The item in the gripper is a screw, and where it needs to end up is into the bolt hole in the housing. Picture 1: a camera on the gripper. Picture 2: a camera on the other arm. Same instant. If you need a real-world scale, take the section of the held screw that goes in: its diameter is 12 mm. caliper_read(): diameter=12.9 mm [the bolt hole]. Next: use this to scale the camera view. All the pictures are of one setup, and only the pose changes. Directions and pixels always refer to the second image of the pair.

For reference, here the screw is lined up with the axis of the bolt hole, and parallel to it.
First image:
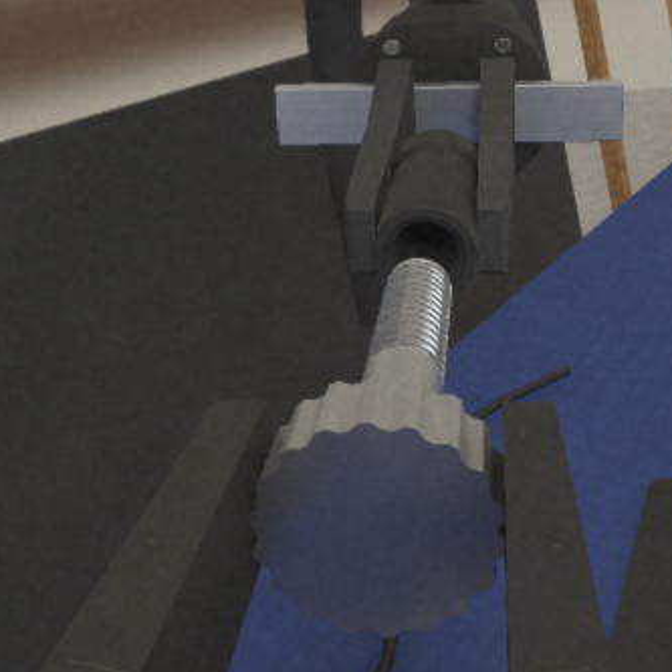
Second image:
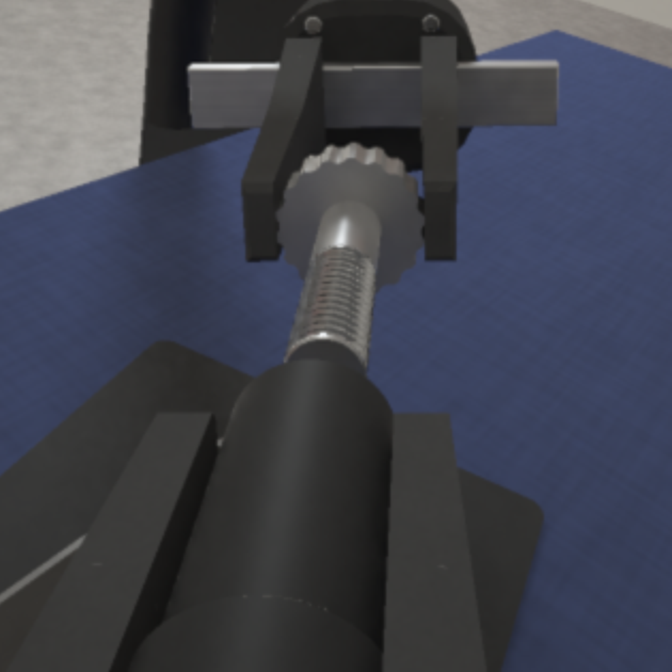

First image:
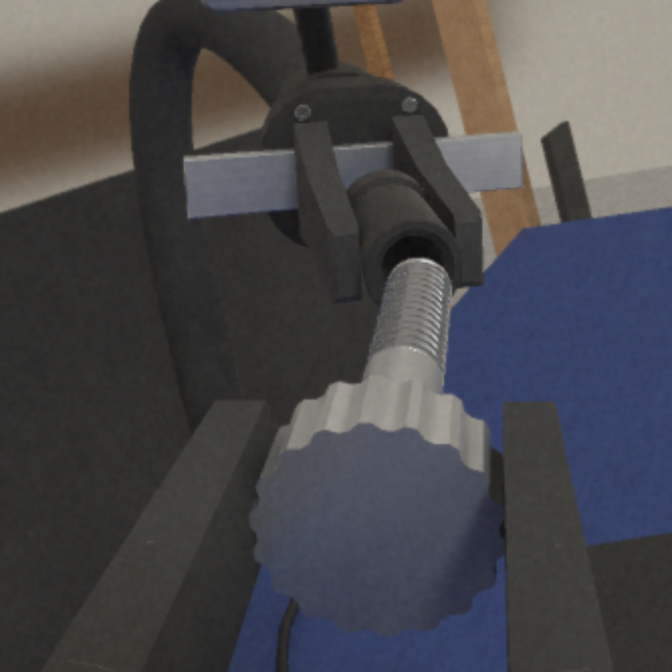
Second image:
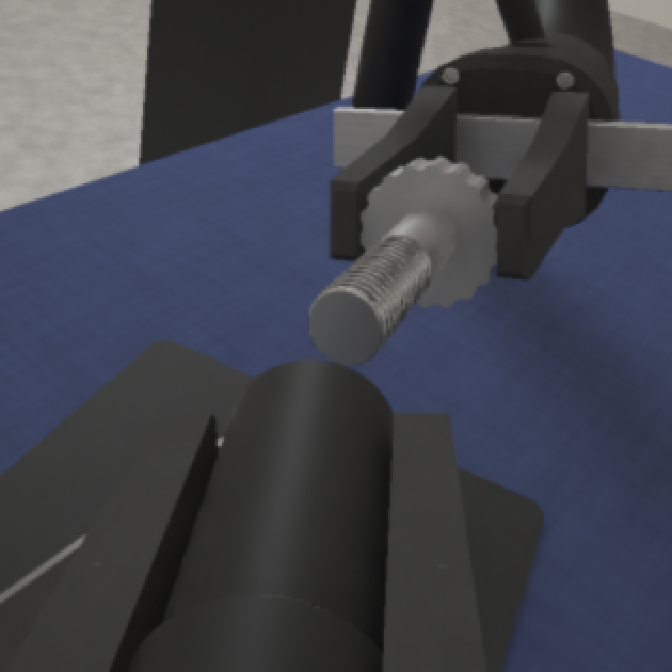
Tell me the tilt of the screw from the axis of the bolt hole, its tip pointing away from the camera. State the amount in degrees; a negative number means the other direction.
-6

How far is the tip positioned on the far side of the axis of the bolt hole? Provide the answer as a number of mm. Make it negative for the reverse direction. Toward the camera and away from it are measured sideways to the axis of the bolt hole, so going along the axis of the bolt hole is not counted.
-3.4

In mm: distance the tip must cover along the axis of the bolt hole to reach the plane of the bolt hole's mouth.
18.5 mm

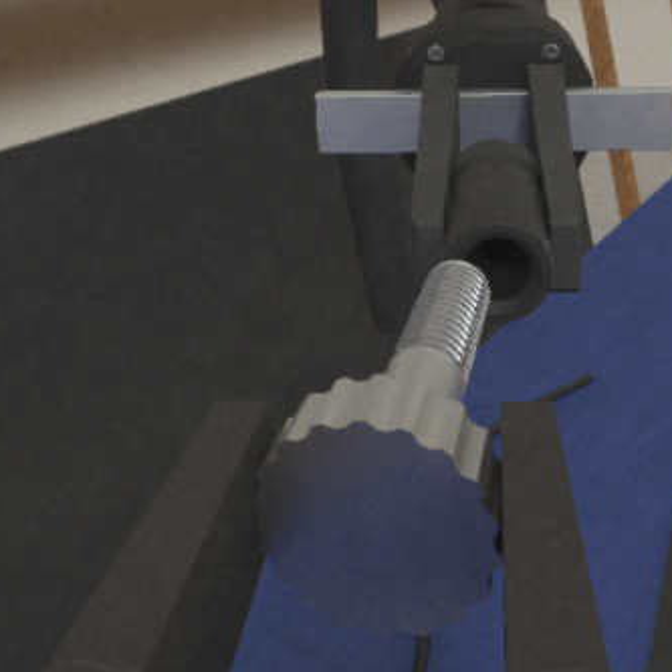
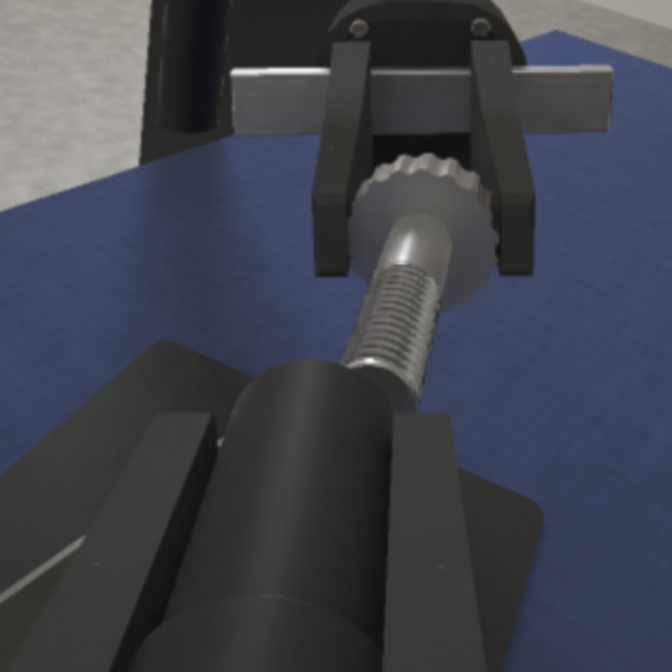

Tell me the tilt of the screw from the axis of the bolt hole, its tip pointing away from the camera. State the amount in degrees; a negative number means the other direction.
+1

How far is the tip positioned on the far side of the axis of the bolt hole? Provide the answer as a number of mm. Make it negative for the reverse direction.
-1.1

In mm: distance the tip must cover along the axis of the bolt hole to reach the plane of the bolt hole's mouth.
5.6 mm

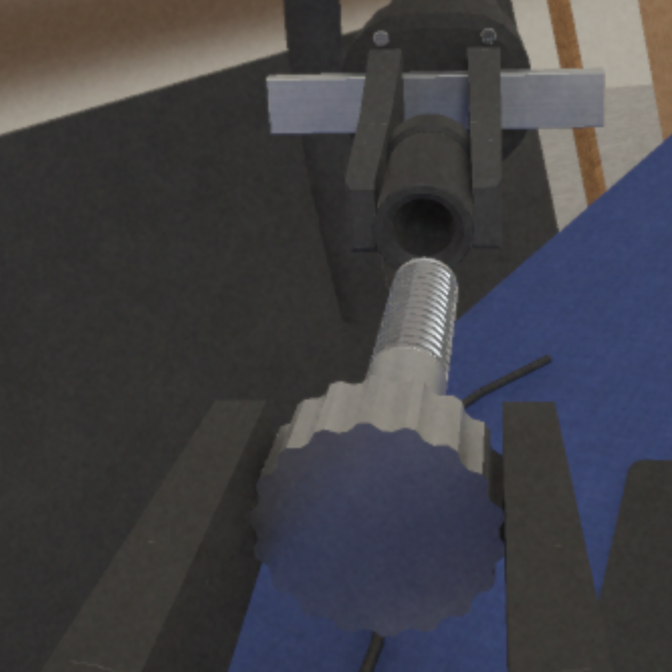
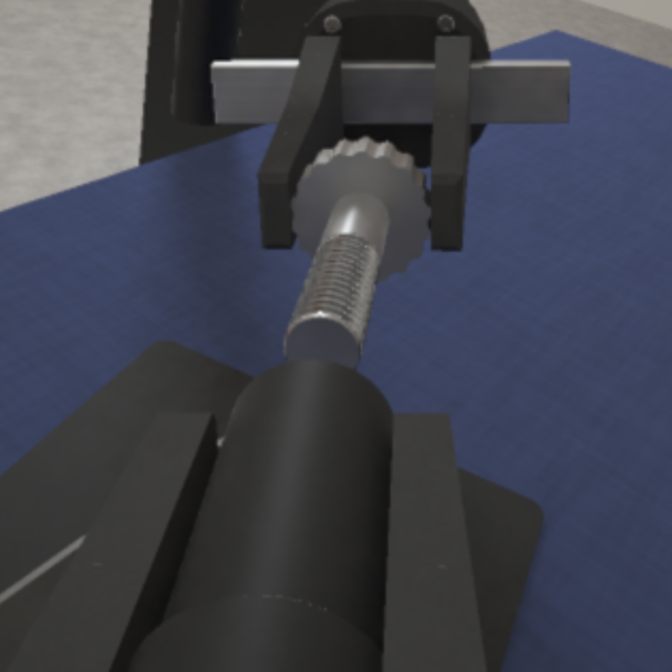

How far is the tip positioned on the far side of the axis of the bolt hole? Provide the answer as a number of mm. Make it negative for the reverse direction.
+1.6

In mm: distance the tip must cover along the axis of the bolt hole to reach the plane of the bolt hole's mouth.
19.8 mm

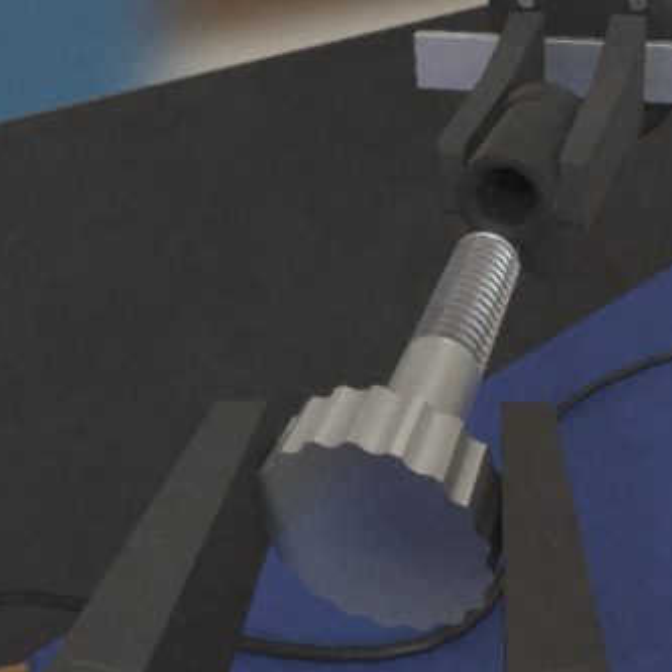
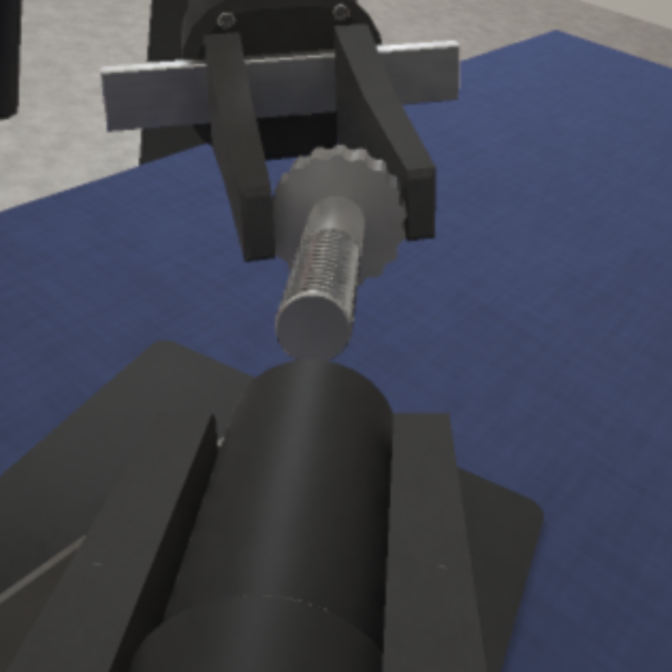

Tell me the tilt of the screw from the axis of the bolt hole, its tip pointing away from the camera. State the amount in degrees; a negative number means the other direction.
-5

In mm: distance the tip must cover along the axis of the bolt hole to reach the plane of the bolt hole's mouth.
23.1 mm
